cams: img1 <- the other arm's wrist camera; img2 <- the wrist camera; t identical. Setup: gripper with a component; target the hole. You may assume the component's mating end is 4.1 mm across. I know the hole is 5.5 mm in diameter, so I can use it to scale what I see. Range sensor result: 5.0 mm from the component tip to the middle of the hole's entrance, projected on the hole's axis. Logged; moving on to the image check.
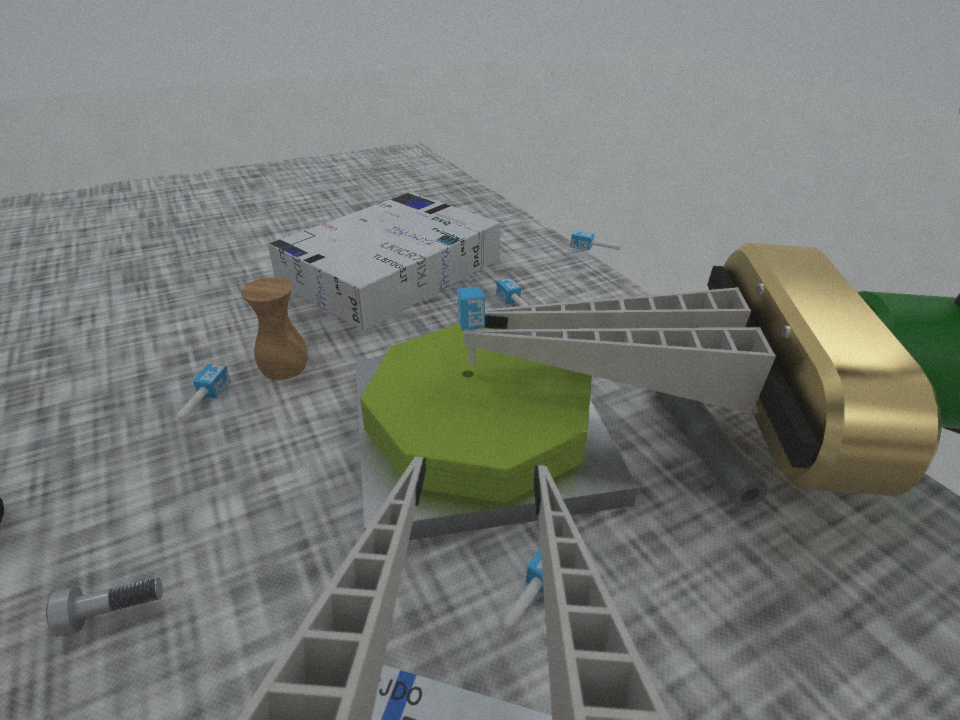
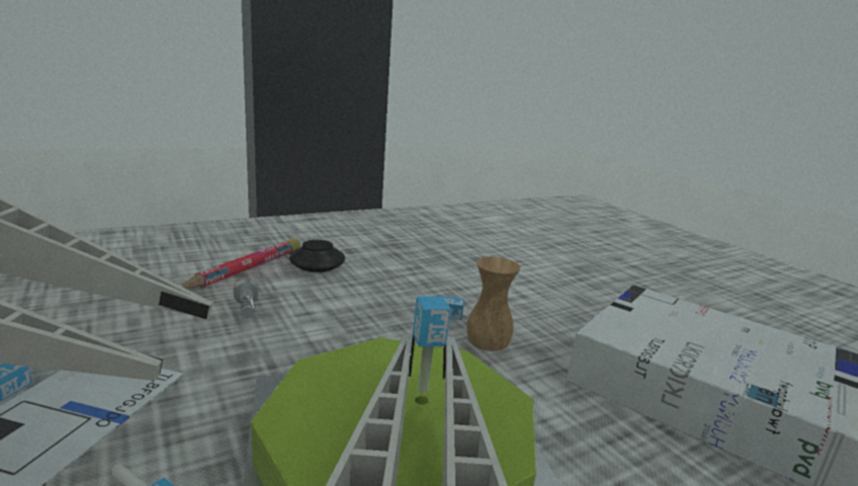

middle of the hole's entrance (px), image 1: [467, 373]
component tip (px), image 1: [472, 365]
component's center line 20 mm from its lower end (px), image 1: [471, 328]
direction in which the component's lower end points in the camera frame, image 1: [0.01, 0.83, 0.56]
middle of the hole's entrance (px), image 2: [421, 400]
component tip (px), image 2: [422, 392]
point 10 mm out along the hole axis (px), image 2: [423, 378]
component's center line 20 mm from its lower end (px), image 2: [428, 346]
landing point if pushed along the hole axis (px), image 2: [421, 403]
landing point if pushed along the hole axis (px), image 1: [472, 374]
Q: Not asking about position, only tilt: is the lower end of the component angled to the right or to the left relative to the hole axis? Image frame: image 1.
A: right
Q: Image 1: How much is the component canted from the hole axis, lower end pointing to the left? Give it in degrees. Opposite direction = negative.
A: -2
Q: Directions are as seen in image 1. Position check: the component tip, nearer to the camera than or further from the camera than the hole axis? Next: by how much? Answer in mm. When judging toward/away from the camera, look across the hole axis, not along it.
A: 0.1 mm nearer
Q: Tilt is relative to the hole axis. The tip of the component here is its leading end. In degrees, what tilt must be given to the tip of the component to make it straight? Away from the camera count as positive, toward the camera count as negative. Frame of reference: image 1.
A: +2°
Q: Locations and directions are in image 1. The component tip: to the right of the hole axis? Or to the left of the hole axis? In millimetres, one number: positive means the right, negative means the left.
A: 2.0
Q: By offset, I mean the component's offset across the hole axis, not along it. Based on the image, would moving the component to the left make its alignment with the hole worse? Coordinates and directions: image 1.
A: No
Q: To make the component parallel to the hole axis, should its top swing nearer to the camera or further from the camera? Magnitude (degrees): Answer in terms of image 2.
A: 2° nearer
